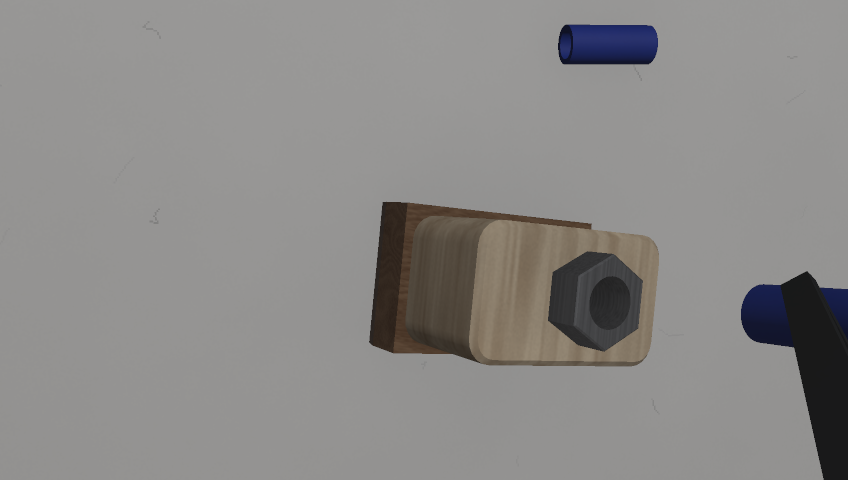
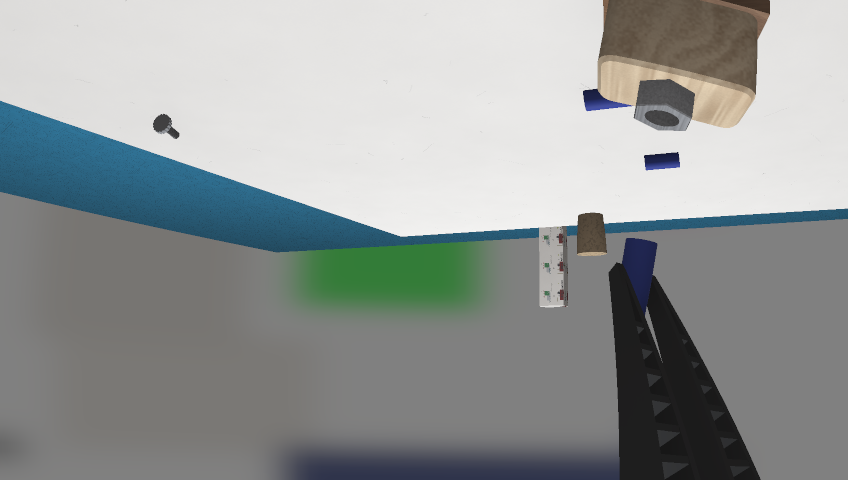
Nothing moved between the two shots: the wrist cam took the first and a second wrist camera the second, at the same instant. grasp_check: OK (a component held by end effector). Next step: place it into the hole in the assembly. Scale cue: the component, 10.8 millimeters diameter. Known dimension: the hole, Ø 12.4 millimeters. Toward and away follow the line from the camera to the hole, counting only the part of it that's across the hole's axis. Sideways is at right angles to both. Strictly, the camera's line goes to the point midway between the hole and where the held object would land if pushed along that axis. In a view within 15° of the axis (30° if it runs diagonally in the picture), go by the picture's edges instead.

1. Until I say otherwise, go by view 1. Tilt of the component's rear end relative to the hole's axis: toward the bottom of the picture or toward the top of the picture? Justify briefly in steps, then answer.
Leading end at [762, 313]
10 mm back along its center line: [807, 317]
If it were straight, that would be at [810, 321]
The difference has a component of 2.5 px toward the top of the picture
At about 5.76 px/mm, that's 2.5 / 5.76 = 0.4 mm
Its rear end leans asin(0.4 / 10) = 2° that way, so its leading end points toward the bottom of the picture
Answer: Up

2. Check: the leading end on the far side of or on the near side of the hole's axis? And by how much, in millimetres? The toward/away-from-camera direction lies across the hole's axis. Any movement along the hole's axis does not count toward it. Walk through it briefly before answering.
View 1: leading end at [762, 313], hole at [610, 303]
View 2: leading end at [641, 241], hole at [661, 118]
Let g be the gap along the axis, d the offset away from view 1's camera, and s the offset downward in view 1
s ≈ -3.0 mm
In view 1 it looks 27.3 mm out along the axis: 0.67 g + 0.74 d + 0.01 s = 27.3
In view 2 it looks 39.9 mm out along the axis: 0.91 g - 0.06 d - 0.42 s = 39.9
Solving: g = 42.4 mm, d = -1.4 mm
Answer: Near side, 1.4 mm

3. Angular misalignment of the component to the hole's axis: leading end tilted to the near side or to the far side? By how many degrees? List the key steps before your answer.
Leading end at [762, 313]
10 mm back along its center line: [807, 317]
If it were straight, that would be at [810, 321]
The difference has a component of 3.1 px to the near side
At about 3.71 px/mm, that's 3.1 / 3.71 = 0.8 mm
Its rear end leans asin(0.8 / 10) = 5° that way, so its leading end points to the far side
Answer: Far side, 5 deg

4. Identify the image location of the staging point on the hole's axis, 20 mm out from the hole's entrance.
[675, 314]

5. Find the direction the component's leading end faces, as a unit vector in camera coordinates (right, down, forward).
[-0.42, 0.00, 0.91]

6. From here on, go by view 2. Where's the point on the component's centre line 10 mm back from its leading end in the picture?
[636, 271]

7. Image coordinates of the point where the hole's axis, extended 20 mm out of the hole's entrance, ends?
[652, 172]

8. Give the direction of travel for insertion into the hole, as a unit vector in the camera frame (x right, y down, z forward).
[0.29, -0.96, 0.07]

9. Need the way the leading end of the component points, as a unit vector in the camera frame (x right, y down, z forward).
[0.20, -0.98, 0.05]

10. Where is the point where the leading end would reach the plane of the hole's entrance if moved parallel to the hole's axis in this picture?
[664, 123]

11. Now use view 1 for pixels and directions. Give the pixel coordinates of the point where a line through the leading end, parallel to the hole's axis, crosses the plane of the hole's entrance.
[606, 289]

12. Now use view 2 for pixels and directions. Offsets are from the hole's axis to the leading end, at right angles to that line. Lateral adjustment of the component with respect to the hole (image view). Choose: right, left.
Left

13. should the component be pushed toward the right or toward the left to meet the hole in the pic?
toward the left
